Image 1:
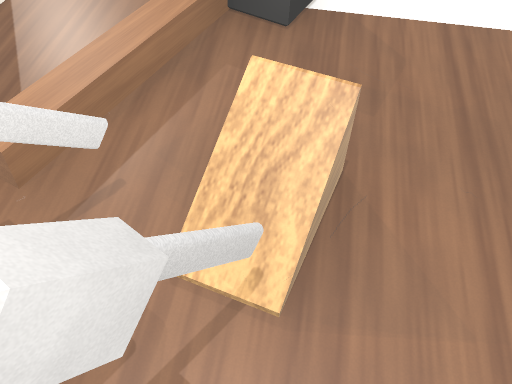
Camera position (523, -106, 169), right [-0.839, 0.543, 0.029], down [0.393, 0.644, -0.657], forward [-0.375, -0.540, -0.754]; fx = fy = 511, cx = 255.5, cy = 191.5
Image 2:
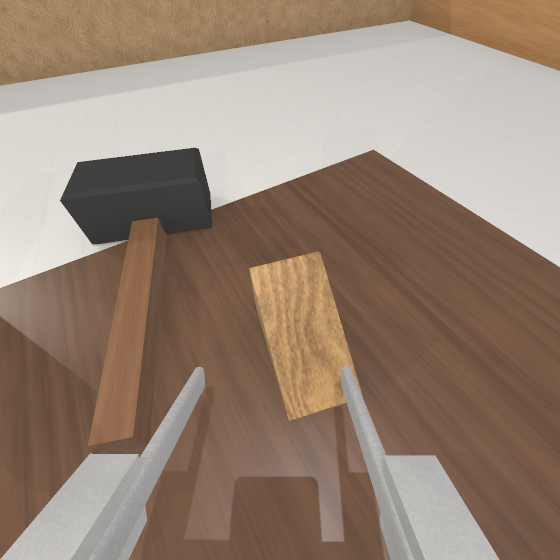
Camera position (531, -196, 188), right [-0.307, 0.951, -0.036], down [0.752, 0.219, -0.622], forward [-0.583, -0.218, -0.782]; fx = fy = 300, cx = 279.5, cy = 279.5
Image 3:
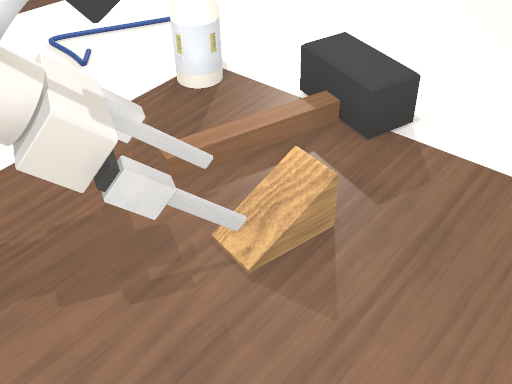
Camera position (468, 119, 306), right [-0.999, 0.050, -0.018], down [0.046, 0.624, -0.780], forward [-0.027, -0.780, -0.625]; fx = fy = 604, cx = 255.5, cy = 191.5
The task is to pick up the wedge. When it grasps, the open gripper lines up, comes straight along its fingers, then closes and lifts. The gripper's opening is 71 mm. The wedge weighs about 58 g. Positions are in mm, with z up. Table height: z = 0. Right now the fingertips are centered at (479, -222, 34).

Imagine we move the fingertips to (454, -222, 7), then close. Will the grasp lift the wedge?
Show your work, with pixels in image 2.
Open fingertips: (233, 355) and (344, 355)
Their height above the table: 7 mm
Way in: a finger hits the wedge at (351, 371).
Answer: No

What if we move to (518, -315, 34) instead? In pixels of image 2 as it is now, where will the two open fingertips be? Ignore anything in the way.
(11, 396) and (146, 396)

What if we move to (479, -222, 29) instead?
(207, 380) and (339, 379)

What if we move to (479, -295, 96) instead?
(14, 270) and (182, 268)

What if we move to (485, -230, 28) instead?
(190, 387) and (323, 387)

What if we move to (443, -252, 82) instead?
(161, 254) and (305, 252)

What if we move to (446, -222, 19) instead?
(234, 336) and (347, 335)

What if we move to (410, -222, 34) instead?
(252, 278) and (360, 276)
